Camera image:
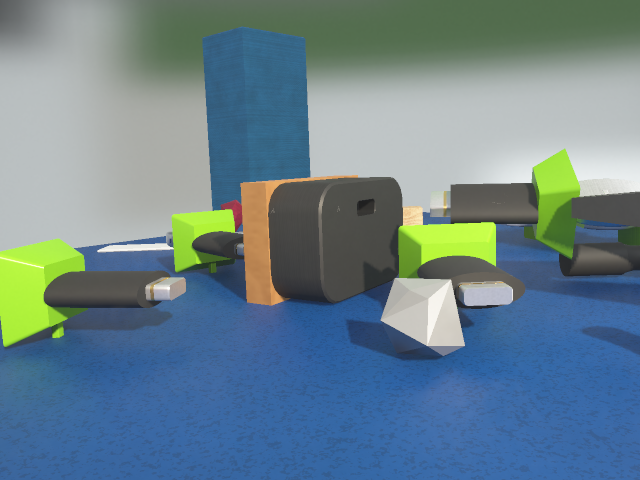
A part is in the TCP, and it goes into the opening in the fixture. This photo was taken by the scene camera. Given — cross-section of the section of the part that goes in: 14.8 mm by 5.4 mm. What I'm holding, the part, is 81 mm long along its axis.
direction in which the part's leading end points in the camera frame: [-0.98, 0.00, 0.22]
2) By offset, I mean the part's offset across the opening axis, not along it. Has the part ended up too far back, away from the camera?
Yes
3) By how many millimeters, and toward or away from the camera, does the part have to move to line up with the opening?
5 mm toward the camera.
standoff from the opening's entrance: 27 mm
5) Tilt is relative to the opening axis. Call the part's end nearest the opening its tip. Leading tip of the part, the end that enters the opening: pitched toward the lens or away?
Toward the lens
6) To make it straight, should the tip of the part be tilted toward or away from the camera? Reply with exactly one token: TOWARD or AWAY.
AWAY
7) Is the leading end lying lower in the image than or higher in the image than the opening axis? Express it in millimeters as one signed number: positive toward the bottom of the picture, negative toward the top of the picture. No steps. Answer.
-2
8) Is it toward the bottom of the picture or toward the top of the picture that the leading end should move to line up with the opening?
down
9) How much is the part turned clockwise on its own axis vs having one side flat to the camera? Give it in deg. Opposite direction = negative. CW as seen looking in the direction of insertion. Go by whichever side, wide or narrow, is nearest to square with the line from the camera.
-27.9
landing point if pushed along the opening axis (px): (372, 203)
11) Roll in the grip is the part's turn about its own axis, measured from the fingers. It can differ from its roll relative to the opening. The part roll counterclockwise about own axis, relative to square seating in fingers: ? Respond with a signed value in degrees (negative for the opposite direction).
23.2
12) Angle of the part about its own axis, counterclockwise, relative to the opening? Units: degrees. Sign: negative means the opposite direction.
23.3
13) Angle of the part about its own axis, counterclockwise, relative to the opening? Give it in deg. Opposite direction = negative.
23.3
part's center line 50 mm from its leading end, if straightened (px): (559, 205)
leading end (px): (430, 204)
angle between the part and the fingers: 20.8 degrees
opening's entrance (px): (366, 207)
